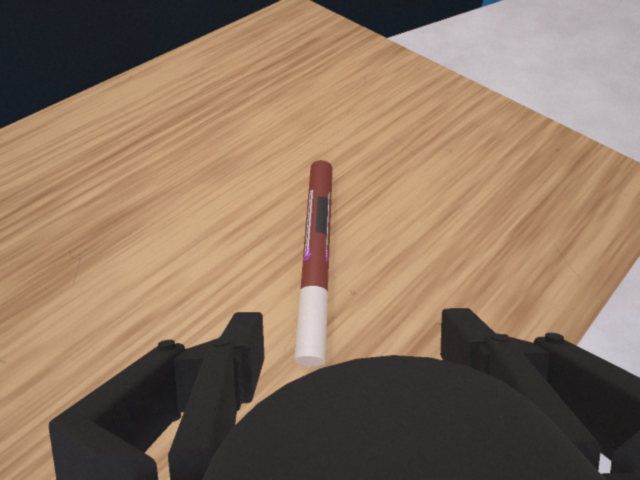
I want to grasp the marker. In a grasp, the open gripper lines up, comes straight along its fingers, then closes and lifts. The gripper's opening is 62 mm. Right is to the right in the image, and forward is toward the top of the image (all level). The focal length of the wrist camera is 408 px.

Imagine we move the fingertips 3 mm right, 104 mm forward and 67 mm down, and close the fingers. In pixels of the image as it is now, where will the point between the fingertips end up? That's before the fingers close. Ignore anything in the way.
(344, 218)

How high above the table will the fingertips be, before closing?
15 mm

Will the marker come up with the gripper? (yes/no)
yes

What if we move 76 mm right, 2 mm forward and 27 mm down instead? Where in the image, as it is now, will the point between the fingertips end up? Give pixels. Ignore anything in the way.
(536, 354)

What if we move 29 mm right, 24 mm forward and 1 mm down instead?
(424, 276)

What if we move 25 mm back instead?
(355, 411)

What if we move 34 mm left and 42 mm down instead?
(269, 372)

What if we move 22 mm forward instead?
(349, 279)

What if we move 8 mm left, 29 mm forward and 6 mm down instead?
(328, 272)
